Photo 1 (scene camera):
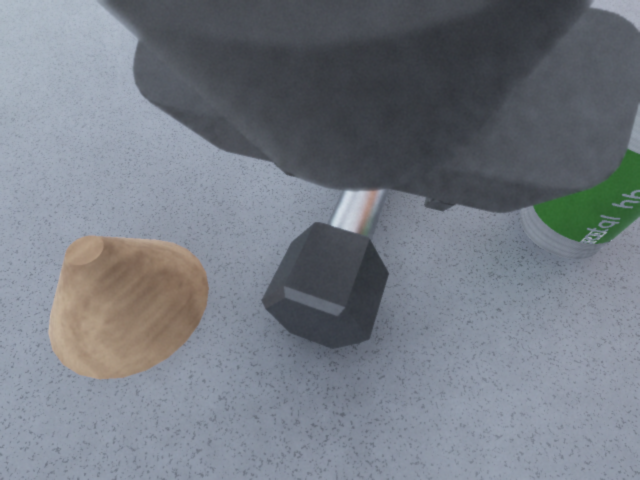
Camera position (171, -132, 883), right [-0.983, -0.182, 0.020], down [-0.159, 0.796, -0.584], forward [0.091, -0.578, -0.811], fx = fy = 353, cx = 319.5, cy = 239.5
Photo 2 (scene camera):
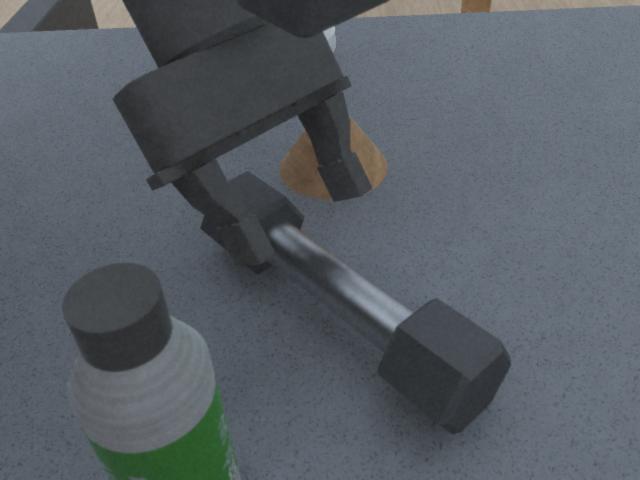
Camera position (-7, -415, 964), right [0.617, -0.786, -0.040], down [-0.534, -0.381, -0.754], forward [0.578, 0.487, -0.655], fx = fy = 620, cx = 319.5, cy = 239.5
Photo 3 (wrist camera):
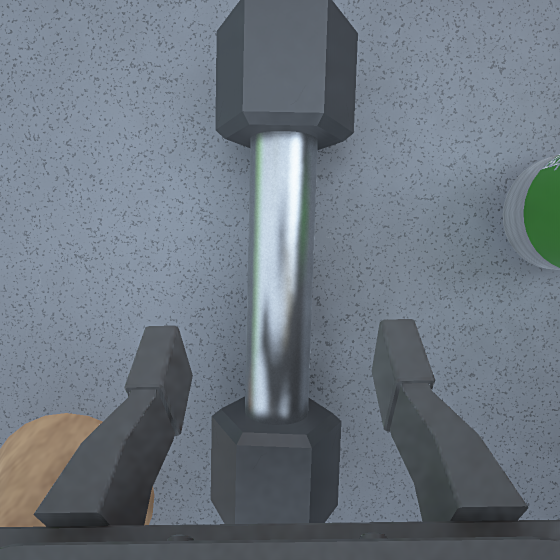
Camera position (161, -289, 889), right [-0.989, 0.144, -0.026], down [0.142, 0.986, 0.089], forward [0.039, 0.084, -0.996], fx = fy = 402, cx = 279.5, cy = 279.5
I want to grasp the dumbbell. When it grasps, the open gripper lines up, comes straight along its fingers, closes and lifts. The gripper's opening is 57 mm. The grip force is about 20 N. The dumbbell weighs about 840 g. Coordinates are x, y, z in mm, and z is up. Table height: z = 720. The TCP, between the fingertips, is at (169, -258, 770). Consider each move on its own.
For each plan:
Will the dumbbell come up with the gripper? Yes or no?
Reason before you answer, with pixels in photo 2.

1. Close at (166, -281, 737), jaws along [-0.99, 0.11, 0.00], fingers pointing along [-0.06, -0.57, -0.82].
Open fingertips: (301, 326) and (378, 266)
Their height above the table: 17 mm
Way in: clear.
The fingers overlap it by 27 mm from their tips.
Width at the pads: 24 mm
Once gripped, the pads press on it about 5° from head-on.
Weight: about 840 g
Center of mass: (336, 284)
The pads can hold that.
Answer: Yes

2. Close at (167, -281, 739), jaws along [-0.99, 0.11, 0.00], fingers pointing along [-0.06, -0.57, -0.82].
Open fingertips: (302, 323) and (379, 263)
Their height above the table: 19 mm
Way in: clear.
The fingers overlap it by 25 mm from their tips.
Width at the pads: 24 mm
Once gripped, the pads press on it about 5° from head-on.
Weight: about 840 g
Center of mass: (336, 284)
The pads can hold that.
Answer: Yes
